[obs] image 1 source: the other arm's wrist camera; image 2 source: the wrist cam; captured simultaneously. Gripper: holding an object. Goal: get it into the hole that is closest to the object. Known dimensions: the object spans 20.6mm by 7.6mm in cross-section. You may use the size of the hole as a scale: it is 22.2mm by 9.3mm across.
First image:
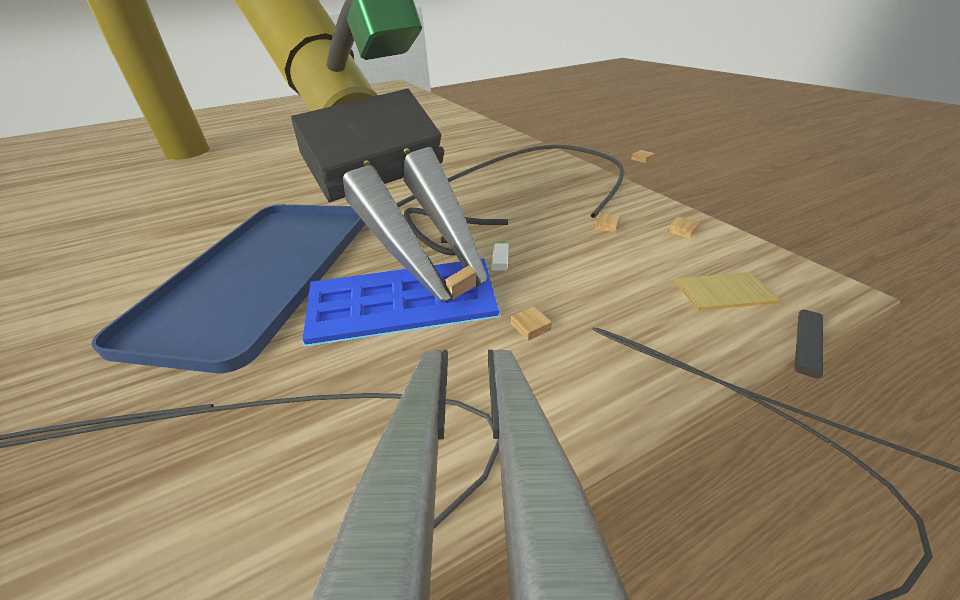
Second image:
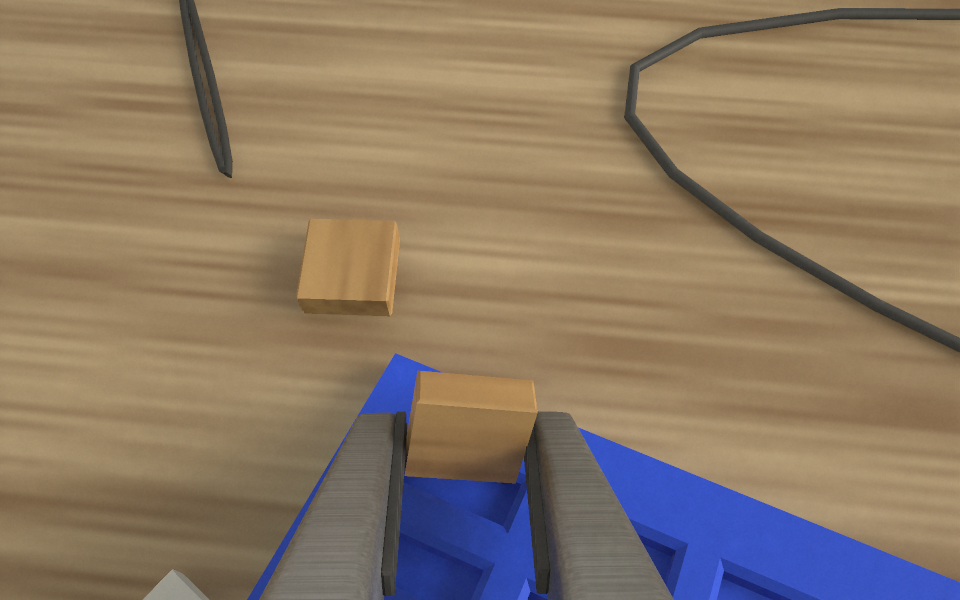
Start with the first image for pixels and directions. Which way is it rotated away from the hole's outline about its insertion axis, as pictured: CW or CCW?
CCW
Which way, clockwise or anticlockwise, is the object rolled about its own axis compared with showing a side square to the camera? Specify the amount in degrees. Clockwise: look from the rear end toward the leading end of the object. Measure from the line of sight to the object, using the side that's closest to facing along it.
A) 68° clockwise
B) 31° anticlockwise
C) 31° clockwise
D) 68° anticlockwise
B
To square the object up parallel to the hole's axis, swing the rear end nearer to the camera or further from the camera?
further
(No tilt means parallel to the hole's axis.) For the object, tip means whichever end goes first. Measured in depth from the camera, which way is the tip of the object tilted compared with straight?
Away from the camera
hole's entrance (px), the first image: (461, 294)
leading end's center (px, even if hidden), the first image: (461, 289)
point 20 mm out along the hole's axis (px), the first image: (460, 276)
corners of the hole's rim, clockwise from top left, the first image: (446, 292), (475, 288), (477, 297), (447, 301)
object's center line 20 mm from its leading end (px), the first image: (460, 275)
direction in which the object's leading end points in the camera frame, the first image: [-0.01, 0.45, 0.89]
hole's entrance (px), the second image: (459, 478)
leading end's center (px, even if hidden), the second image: (459, 464)
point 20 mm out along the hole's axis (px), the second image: (463, 430)
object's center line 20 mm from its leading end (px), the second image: (476, 391)
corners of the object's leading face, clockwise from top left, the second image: (407, 447), (509, 454), (512, 482), (406, 475)
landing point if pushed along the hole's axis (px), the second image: (458, 478)
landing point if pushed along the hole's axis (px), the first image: (461, 294)
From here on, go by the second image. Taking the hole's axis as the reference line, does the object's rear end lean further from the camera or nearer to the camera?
further
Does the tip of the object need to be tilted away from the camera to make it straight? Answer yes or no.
yes
